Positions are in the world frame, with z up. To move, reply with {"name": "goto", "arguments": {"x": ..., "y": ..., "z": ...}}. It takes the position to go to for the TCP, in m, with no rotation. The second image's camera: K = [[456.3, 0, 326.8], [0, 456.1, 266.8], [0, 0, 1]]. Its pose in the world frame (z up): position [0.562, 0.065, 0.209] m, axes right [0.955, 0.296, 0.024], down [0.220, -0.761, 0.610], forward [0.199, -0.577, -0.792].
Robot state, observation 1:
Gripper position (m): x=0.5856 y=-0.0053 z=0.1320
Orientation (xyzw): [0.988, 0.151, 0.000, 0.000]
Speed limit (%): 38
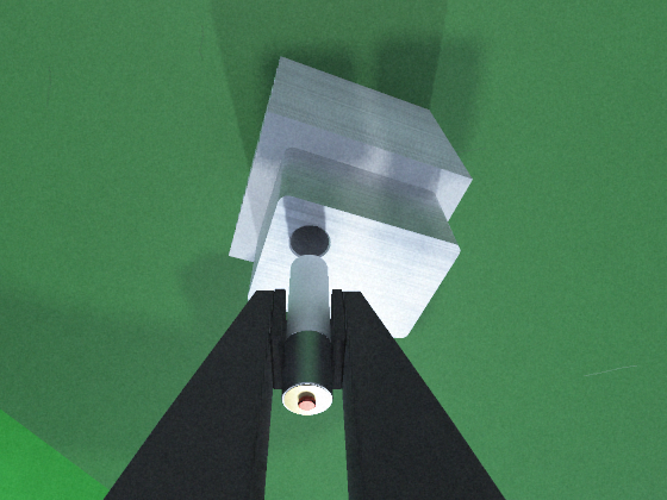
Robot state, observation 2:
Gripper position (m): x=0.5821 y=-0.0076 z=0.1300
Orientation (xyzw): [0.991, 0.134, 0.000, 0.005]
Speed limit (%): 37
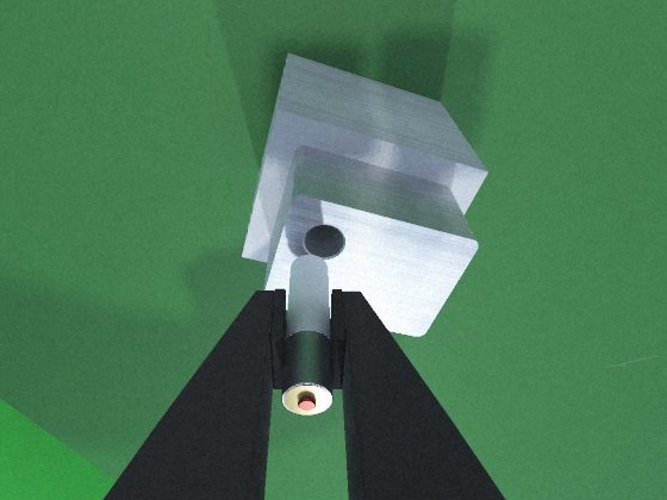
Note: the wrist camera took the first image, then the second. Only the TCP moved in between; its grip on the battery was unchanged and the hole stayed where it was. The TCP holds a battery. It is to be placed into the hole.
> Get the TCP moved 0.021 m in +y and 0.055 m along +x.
{"name": "goto", "arguments": {"x": 0.6371, "y": 0.0134, "z": 0.1300}}
